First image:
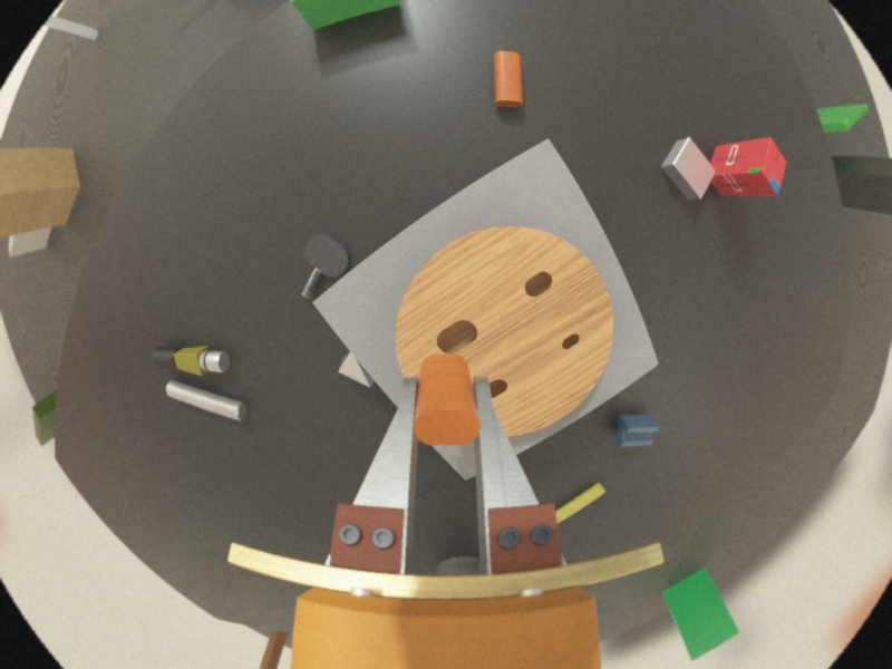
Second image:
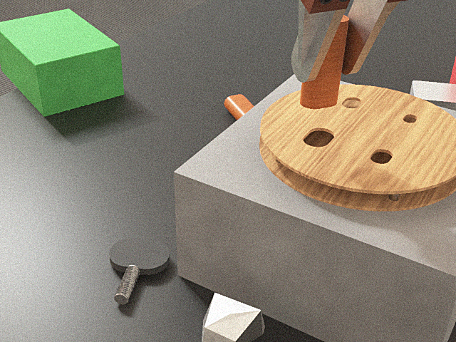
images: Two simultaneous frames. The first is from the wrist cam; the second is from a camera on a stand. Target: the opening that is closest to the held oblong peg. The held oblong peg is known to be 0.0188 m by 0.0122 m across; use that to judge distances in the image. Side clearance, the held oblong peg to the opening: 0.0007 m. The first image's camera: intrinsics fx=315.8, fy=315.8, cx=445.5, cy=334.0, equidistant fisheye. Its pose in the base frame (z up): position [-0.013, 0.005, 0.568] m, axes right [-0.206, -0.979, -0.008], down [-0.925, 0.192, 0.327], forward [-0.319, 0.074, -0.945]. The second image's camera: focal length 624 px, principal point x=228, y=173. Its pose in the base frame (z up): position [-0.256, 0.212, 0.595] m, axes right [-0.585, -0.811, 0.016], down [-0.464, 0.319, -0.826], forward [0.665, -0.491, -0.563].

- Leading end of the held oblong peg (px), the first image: x=444, y=368
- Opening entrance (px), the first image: x=457, y=338
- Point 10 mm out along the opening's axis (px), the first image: x=457, y=345
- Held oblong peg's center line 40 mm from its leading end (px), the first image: x=447, y=425
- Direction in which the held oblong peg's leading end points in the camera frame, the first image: [-0.02, -0.31, 0.95]
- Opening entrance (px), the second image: x=318, y=137
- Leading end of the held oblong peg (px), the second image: x=318, y=102
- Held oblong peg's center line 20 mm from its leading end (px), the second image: x=323, y=63
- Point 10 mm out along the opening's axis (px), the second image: x=320, y=120
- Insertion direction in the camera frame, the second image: [-0.02, 0.83, 0.56]
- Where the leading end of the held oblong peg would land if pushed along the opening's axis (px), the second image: x=313, y=143
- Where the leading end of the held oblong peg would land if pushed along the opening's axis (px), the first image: x=444, y=347

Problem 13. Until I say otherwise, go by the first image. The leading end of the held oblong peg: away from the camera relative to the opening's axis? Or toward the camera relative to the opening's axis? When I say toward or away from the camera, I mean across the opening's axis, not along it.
Away

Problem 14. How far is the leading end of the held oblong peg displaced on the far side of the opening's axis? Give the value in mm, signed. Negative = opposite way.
4.4

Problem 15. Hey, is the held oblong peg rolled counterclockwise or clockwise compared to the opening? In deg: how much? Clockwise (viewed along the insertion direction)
Clockwise, 35 degrees

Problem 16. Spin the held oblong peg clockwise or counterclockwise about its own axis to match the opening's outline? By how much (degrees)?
Counterclockwise, 35 degrees

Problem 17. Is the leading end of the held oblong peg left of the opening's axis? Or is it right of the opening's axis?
Left

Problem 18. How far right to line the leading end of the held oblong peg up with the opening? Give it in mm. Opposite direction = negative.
5.7

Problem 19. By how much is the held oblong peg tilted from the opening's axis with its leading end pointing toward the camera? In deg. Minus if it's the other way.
-1

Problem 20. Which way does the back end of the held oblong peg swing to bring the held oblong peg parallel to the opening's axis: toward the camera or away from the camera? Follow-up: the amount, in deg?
Away, 1 degree

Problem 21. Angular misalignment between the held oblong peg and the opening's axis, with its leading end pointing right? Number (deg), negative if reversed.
-2
